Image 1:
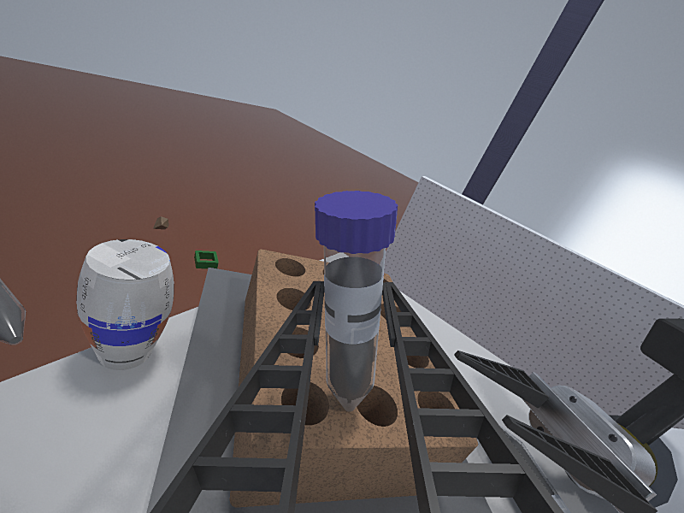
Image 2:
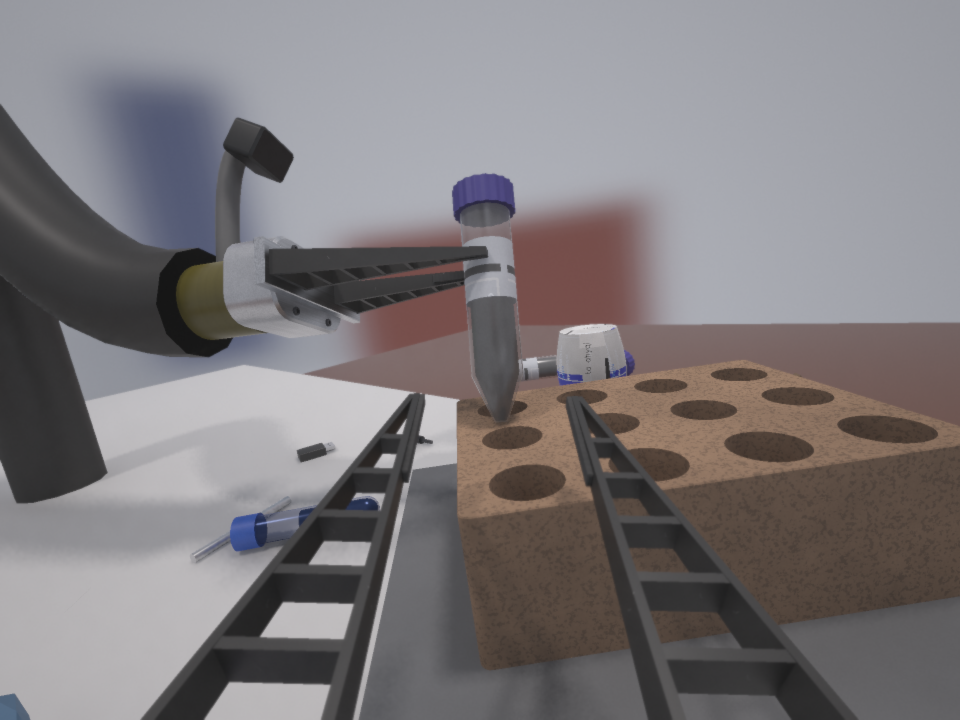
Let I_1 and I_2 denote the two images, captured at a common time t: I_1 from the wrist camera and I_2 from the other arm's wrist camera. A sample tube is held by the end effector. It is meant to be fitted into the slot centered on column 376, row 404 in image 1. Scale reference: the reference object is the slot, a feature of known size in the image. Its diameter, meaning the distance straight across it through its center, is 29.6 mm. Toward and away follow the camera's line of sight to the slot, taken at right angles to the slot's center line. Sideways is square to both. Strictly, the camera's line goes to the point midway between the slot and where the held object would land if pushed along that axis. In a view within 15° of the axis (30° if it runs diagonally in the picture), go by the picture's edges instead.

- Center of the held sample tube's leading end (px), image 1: [349, 406]
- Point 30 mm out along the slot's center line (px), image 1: [395, 373]
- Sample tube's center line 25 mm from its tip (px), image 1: [350, 378]
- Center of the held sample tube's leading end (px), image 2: [501, 422]
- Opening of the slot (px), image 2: [512, 437]
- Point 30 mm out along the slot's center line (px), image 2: [504, 377]
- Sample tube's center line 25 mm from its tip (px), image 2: [497, 375]
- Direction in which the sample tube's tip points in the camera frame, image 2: [0.08, 0.99, -0.13]
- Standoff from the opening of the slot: 1.3 mm
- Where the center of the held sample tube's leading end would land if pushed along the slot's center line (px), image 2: [501, 424]
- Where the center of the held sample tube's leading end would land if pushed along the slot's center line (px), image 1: [348, 407]
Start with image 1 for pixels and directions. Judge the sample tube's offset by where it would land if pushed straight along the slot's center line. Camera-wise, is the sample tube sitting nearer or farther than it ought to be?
nearer
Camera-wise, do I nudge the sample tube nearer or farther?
farther
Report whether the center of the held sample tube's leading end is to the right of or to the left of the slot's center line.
Left
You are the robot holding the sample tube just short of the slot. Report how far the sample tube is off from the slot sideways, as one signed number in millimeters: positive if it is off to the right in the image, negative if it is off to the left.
-13.3 mm
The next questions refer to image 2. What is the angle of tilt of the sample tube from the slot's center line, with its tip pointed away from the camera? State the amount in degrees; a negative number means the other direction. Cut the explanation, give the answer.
-19
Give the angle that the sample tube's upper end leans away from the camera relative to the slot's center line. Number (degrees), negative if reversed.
19
